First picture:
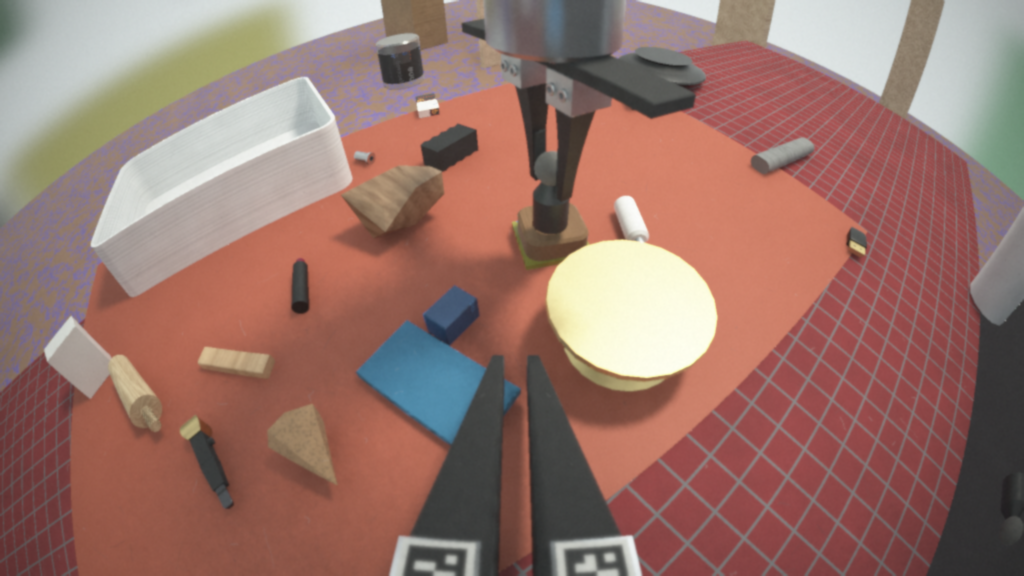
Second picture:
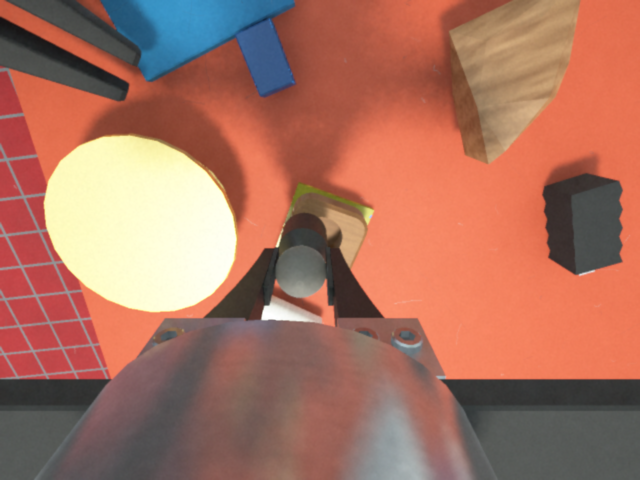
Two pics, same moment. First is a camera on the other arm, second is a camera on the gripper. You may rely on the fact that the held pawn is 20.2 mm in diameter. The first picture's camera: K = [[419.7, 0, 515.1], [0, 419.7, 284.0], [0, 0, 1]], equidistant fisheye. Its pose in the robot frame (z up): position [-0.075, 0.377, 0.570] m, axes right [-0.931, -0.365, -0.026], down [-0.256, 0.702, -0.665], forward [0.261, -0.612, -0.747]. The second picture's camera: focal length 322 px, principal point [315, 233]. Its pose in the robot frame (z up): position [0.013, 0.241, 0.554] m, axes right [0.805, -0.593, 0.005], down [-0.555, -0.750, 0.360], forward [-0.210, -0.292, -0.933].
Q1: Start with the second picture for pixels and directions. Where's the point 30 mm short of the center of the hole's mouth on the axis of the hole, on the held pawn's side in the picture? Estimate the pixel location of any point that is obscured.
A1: [322, 265]
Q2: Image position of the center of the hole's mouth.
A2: [320, 237]
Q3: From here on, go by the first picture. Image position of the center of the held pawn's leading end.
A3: [550, 223]
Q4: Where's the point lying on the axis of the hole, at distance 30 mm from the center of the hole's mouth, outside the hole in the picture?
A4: [550, 181]
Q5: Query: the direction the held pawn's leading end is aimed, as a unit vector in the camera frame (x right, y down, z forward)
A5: [0.02, 0.66, 0.75]
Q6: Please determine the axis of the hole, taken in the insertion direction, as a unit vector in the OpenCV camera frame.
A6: [0.03, 0.66, 0.75]
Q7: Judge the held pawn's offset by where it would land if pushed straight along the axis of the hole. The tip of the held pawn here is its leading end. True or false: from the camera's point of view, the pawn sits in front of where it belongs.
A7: True
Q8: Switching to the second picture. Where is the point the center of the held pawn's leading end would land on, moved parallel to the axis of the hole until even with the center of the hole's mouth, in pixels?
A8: [305, 227]
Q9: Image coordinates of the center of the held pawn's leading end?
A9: [304, 233]
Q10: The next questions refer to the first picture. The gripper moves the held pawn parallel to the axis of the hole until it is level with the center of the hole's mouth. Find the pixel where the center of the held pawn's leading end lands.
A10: [549, 233]
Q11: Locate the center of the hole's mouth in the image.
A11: [549, 223]
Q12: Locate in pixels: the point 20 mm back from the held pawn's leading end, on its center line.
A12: [551, 195]
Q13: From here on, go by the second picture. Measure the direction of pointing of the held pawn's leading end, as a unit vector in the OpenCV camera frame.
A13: [0.00, -0.36, 0.93]
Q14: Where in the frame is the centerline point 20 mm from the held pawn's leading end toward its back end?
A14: [302, 251]
